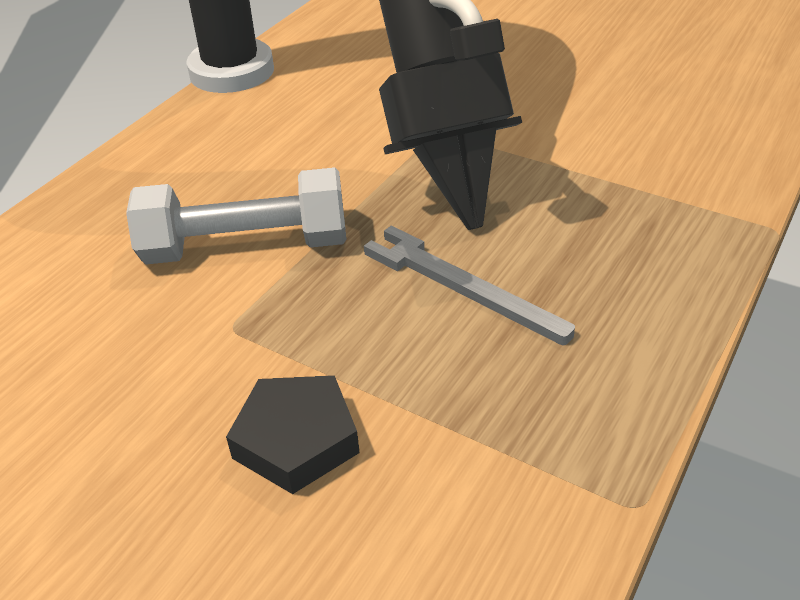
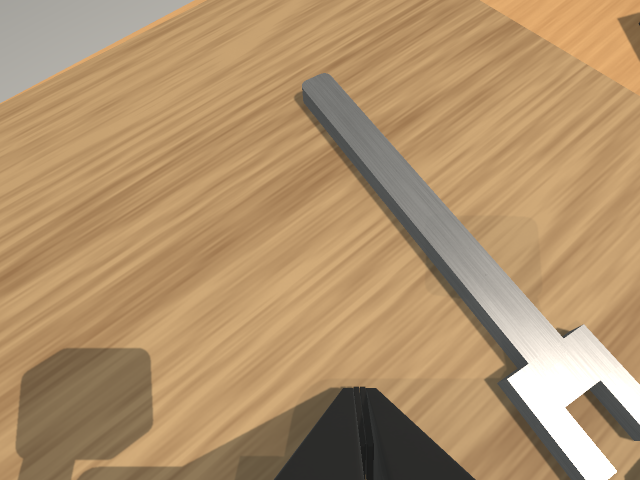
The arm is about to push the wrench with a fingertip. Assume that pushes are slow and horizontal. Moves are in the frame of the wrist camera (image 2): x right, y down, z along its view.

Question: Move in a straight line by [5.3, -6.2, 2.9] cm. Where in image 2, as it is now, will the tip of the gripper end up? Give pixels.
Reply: [486, 214]

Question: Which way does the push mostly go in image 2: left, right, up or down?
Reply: up

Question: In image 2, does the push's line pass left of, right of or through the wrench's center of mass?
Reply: Right of it

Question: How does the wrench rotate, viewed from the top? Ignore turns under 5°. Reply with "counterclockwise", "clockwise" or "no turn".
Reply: counterclockwise
